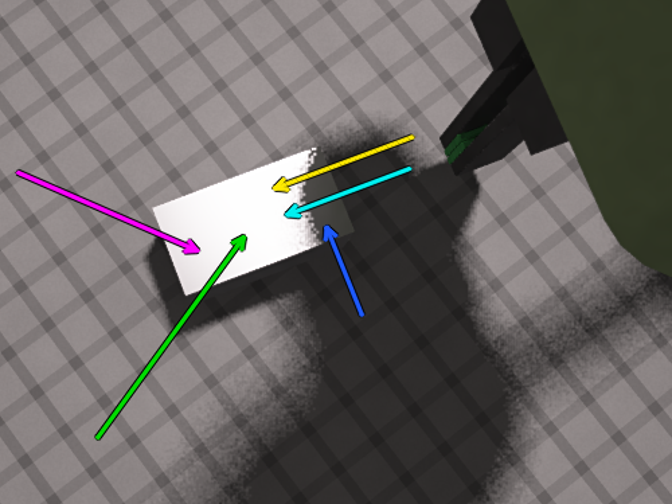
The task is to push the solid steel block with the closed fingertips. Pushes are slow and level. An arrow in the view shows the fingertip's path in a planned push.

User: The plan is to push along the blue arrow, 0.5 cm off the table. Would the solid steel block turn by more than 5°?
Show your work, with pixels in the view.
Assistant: The push goes from [361, 314] to [326, 227].
In the view, it goes mostly up.
The center of mass is at [252, 228]. Projected to the push's height, it's at [252, 233].
The push's line passes right of the center of mass.
Pushing up, right of the center of mass, turns it counterclockwise.
Answer: Yes
